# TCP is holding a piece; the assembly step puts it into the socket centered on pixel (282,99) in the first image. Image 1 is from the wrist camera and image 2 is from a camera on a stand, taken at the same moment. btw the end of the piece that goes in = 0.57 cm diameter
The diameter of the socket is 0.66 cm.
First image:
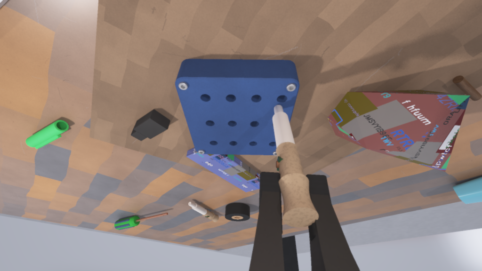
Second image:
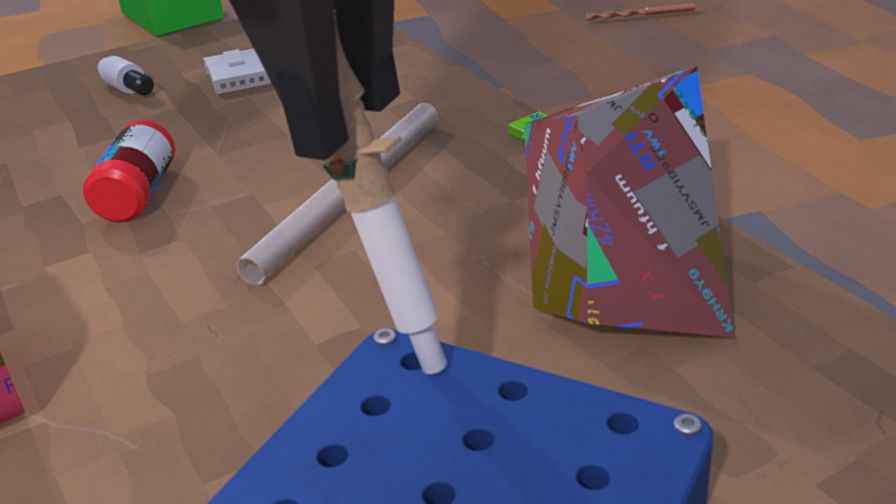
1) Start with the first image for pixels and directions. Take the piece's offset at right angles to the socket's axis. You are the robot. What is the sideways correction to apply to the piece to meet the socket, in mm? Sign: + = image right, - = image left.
+3.2 mm

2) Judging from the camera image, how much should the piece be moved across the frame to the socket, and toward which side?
3.2 mm toward the right

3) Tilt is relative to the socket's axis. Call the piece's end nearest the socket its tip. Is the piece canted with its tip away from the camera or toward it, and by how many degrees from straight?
Tip away from the camera, 15°

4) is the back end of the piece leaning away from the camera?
no

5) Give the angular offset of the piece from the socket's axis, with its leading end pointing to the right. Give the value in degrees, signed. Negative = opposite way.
-3

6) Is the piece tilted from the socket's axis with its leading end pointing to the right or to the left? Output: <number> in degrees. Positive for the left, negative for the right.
3

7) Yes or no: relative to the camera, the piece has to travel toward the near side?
Yes
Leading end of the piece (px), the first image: [278, 108]
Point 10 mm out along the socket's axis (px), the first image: [283, 110]
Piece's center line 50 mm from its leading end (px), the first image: [288, 159]
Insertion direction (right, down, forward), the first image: [0.02, -0.80, 0.60]
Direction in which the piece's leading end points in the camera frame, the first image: [0.03, -0.62, 0.79]
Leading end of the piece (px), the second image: [434, 366]
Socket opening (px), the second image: [414, 360]
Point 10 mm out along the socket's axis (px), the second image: [410, 326]
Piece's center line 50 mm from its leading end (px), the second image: [358, 168]
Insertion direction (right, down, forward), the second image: [0.07, 0.84, 0.54]
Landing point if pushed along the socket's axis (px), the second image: [435, 372]
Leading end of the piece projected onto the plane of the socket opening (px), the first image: [277, 106]
